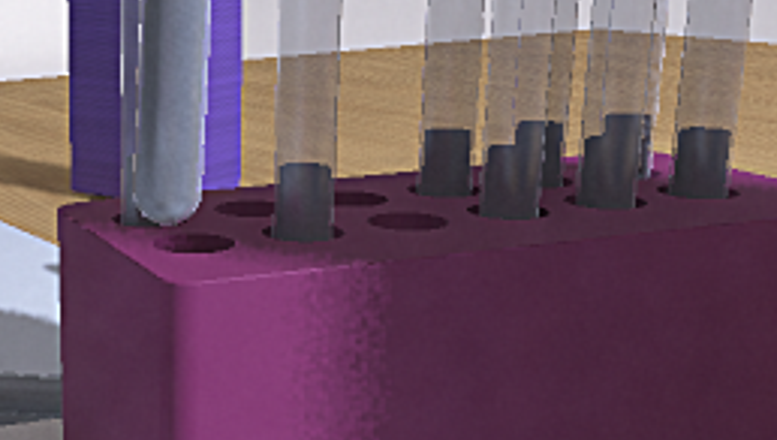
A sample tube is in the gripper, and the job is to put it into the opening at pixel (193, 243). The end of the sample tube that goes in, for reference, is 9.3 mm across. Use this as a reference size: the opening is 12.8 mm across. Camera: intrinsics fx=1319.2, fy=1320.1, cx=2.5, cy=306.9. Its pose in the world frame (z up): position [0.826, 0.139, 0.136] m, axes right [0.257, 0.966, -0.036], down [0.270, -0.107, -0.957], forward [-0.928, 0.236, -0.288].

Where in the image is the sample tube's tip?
(166, 223)

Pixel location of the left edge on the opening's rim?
(151, 243)

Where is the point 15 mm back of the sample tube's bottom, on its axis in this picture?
(170, 114)

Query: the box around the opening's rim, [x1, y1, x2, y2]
[151, 233, 235, 253]

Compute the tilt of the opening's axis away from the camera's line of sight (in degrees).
76 degrees

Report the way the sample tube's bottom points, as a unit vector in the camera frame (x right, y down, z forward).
[-0.01, 0.96, 0.29]

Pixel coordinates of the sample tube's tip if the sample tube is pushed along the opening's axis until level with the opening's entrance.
(166, 280)

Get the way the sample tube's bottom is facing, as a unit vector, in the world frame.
[-0.02, -0.04, -1.00]

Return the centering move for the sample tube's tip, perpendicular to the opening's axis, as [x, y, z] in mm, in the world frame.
[-17.8, 11.6, 0.0]

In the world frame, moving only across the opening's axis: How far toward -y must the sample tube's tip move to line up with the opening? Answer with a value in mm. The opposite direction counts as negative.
-11.6

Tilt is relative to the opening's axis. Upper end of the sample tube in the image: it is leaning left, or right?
right

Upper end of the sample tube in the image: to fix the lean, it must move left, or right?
left

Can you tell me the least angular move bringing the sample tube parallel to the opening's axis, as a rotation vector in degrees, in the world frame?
[2, -1, 0]

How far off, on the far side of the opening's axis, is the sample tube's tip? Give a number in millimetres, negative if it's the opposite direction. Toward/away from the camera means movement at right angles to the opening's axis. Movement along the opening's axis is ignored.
-20.9

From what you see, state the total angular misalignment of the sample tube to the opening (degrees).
2 degrees

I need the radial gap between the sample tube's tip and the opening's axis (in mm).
21.3 mm
